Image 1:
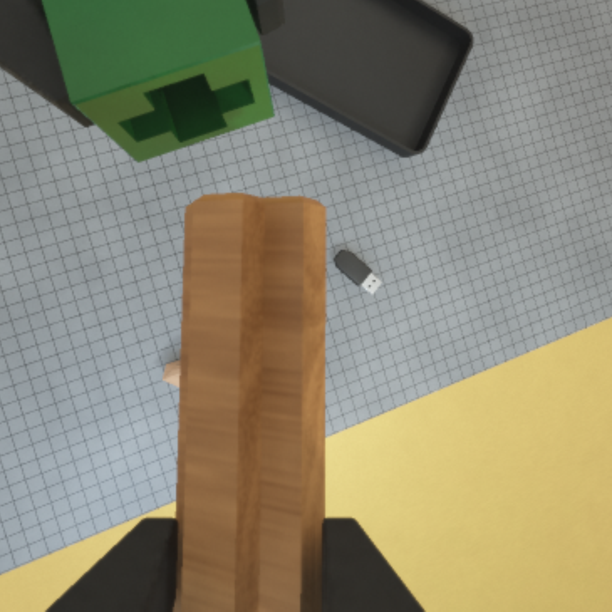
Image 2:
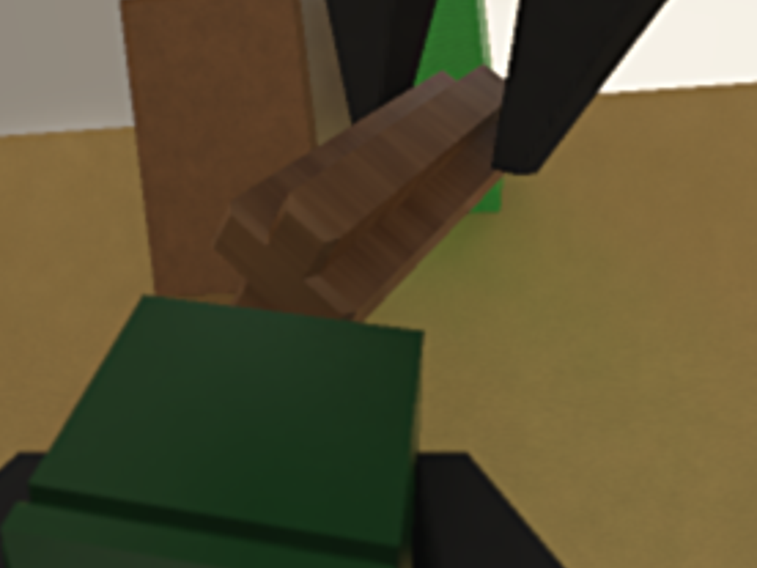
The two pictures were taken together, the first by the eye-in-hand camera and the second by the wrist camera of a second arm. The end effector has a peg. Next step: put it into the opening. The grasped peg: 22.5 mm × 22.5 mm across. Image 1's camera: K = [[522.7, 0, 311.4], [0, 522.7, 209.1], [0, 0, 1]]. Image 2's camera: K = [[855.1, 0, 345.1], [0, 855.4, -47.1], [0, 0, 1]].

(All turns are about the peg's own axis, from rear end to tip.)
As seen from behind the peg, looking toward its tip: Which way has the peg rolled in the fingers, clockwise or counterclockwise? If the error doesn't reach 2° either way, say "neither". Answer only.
counterclockwise
